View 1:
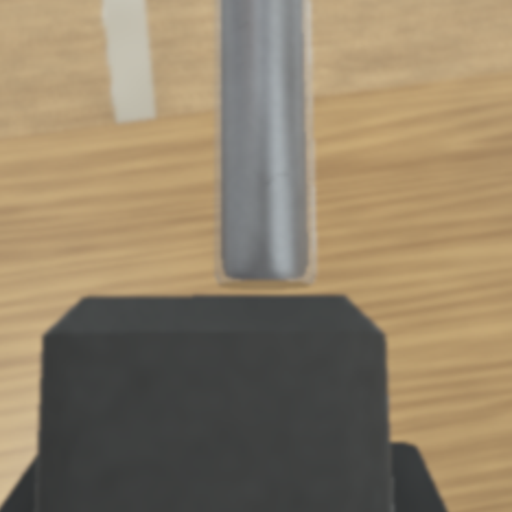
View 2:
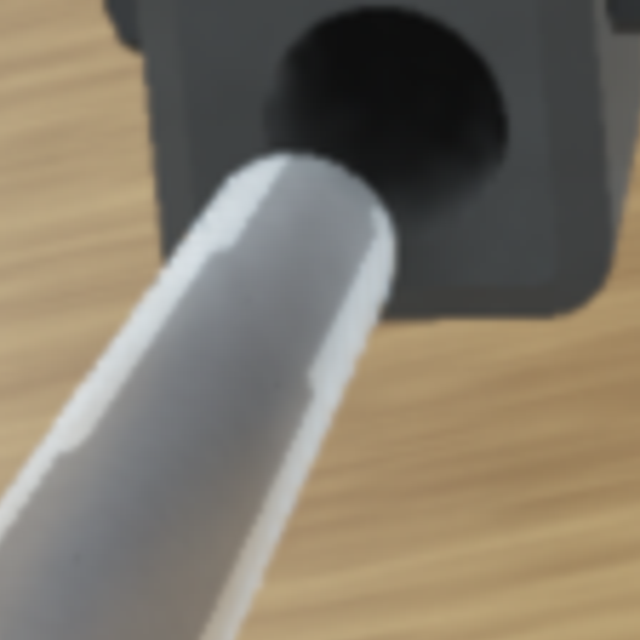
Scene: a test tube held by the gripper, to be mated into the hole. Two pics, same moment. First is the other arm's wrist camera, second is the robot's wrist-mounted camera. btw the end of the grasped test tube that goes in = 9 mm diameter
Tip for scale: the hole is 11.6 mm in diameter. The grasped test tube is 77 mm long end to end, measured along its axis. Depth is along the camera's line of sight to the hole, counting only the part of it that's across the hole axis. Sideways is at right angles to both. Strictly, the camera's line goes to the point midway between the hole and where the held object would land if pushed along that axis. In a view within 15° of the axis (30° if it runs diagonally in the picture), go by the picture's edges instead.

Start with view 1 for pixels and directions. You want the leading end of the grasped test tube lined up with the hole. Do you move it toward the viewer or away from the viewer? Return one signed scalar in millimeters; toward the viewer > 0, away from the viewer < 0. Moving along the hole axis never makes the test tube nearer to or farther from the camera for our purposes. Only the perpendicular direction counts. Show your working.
View 1: tip at (265, 285), hole at (217, 321)
View 2: tip at (301, 244), hole at (384, 124)
Let g be the gap along the axis, d the offset away from view 1's camera, and s the offset to the right in view 1
s ≈ 4.1 mm
In view 1 it looks 3.1 mm out along the axis: 1.0 g - 0.07 d = 3.1
In view 2 it looks 6.8 mm out along the axis: 0.28 g + 0.79 d + 0.55 s = 6.8
Solving: g = 3.4 mm, d = 4.5 mm
Final answer: 4.5

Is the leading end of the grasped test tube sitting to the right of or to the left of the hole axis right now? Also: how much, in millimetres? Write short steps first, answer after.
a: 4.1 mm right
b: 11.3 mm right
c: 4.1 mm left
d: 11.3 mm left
Tip at (265, 285), hole at (217, 321)
Gap along the axis ≈ 3.4 mm
Pushed straight in, it lands at (265, 325)
Its miss has a component of 47.8 px to the right
Scale that way ≈ 11.8 px/mm
Offset = 47.8 / 11.8 = 4.1 mm
Final answer: a
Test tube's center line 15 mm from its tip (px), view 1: (263, 118)
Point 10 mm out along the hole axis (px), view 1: (217, 201)
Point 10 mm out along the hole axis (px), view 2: (354, 179)
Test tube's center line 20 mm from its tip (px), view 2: (222, 383)
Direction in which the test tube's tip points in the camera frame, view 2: [0.29, -0.12, 0.95]
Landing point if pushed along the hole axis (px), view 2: (313, 224)
